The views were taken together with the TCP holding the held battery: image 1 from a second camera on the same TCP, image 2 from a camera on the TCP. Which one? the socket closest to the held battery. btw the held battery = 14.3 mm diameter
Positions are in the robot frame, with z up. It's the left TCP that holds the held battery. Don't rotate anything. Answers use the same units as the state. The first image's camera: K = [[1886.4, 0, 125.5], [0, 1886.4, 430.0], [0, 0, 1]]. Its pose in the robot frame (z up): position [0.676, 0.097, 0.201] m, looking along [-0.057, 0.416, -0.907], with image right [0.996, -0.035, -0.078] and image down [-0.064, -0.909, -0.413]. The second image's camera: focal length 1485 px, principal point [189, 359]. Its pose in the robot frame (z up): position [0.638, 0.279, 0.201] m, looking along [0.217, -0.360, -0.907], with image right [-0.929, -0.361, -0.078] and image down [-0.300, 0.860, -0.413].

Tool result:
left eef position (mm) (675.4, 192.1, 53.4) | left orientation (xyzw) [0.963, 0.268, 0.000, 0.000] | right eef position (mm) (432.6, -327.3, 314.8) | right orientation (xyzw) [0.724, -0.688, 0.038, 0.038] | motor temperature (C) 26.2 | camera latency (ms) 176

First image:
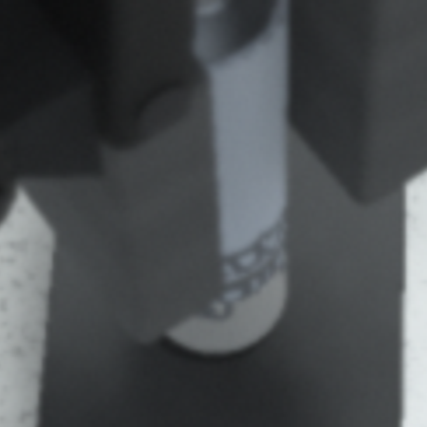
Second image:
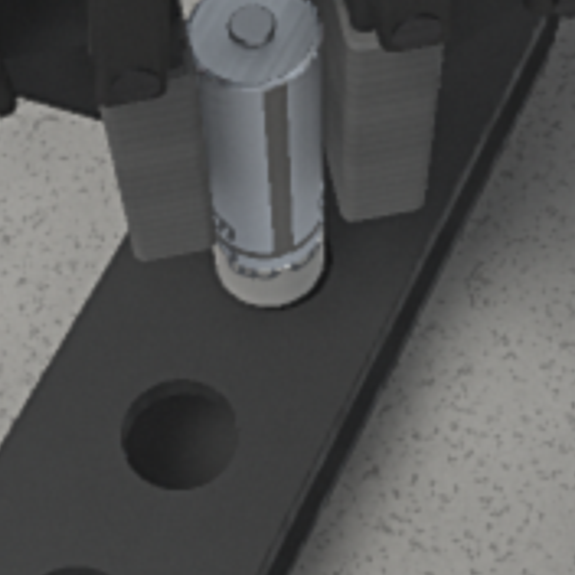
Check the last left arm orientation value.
[0.963, 0.268, 0.000, 0.000]

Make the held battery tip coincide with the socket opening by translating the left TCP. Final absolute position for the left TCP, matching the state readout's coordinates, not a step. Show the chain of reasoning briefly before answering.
Now at (675.4, 192.1, 53.4)
Move by (-0.7, -0.4, -0.2)
x: 675.4 - 0.7 = 674.7
y: 192.1 - 0.4 = 191.7
z: 53.4 - 0.2 = 53.2
So: (674.7, 191.7, 53.2)

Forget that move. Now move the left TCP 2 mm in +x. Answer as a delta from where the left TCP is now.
(2.0, 0.0, 0.0)
